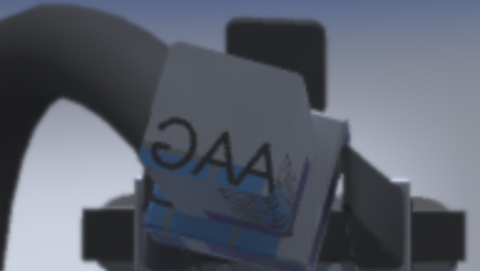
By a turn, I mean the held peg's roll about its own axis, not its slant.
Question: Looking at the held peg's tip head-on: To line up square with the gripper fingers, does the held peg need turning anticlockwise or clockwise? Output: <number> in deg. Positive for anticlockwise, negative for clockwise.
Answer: 15
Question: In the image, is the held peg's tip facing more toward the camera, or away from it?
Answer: Toward
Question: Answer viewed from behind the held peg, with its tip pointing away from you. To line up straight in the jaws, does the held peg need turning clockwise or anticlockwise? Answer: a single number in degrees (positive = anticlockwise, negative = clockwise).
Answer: -15
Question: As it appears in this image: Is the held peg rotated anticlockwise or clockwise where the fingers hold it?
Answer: Clockwise
